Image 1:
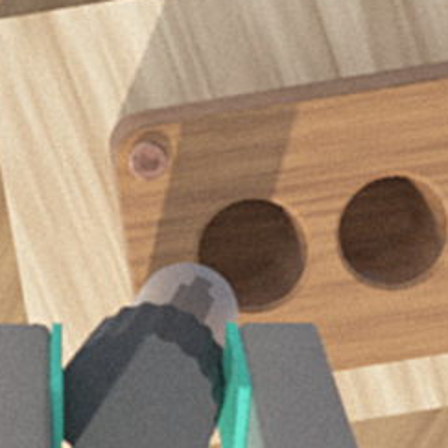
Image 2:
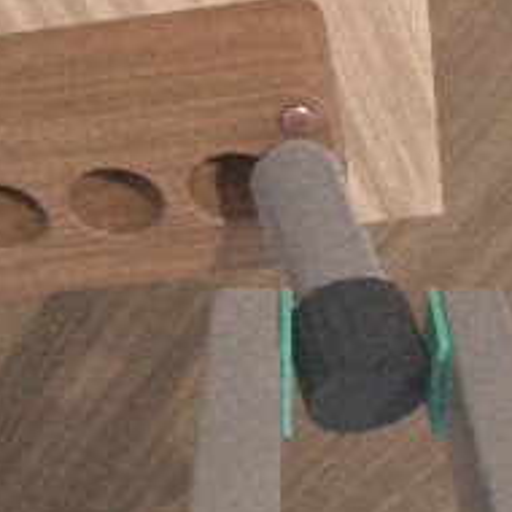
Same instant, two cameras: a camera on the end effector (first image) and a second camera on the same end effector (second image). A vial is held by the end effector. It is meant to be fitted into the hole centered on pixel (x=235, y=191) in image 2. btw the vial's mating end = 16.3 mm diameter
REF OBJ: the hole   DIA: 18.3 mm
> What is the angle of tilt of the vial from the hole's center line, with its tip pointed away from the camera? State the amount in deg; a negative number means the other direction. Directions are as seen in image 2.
1
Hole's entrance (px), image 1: x=253, y=254
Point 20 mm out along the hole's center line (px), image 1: x=274, y=281
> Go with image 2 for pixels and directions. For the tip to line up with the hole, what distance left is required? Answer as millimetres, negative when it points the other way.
10.7
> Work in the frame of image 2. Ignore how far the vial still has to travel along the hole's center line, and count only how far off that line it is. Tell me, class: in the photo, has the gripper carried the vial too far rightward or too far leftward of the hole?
It has carried it too far rightward.
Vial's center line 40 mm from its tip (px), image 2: x=354, y=343
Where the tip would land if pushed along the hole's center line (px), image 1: x=186, y=305
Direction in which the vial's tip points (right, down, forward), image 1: [0.20, -0.21, 0.96]
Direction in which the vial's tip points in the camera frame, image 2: [-0.26, -0.72, 0.65]
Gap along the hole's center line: 3.4 mm
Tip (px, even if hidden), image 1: x=188, y=310
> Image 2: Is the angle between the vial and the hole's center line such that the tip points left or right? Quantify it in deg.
Left, 13°
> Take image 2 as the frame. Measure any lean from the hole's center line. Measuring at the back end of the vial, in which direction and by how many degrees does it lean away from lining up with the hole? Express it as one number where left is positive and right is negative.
-13°
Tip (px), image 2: x=293, y=171
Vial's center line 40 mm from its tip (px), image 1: x=147, y=386
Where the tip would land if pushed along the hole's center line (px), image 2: x=293, y=158
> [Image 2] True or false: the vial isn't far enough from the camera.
True
